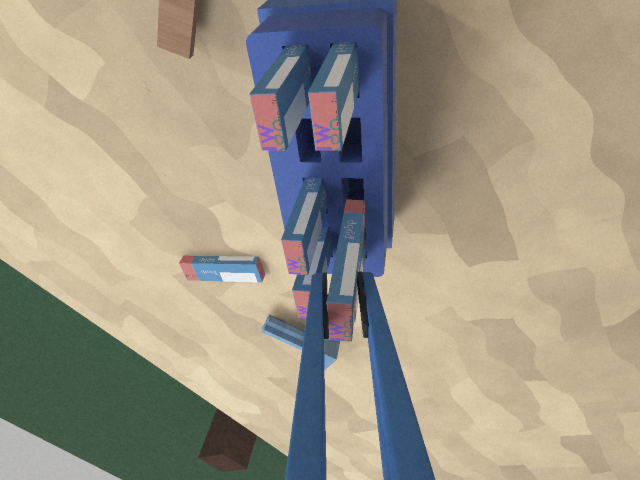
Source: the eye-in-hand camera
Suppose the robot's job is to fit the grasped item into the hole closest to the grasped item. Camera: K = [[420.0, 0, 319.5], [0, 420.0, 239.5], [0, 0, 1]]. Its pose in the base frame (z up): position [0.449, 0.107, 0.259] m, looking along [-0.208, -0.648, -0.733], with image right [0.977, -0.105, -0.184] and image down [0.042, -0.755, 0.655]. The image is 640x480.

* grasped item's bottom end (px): [355, 217]
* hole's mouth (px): [353, 197]
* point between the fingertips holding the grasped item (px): [342, 278]
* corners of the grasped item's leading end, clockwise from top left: [346, 199], [365, 200], [364, 234], [346, 233]
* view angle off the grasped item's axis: 34.7°
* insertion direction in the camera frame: [0.18, -0.65, 0.73]
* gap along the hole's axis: 9 mm
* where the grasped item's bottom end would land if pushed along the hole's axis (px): [357, 206]
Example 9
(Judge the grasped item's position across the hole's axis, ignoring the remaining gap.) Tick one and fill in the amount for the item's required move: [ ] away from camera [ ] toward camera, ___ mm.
Toward camera, 5 mm
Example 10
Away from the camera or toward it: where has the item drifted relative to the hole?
Away from it
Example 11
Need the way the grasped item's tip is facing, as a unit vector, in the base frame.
[-0.04, -0.06, -1.00]
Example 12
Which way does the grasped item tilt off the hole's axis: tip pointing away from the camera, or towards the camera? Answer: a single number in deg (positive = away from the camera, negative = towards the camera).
4.1
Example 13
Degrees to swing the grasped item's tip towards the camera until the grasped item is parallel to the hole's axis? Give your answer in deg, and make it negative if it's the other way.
4.1
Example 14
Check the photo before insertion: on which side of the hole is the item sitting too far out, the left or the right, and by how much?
The right, 3 mm
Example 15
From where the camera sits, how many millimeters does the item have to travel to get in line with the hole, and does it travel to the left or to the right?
3 mm, to the left
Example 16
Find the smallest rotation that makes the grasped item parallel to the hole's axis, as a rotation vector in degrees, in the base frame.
[4, -2, 0]
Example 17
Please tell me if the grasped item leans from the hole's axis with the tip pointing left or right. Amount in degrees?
left, 1.5°
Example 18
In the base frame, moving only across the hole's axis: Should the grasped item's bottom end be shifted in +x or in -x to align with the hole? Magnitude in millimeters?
-x, 2 mm
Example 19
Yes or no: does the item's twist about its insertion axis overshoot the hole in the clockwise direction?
Yes
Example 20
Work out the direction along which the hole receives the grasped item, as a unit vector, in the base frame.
[0.00, 0.00, -1.00]
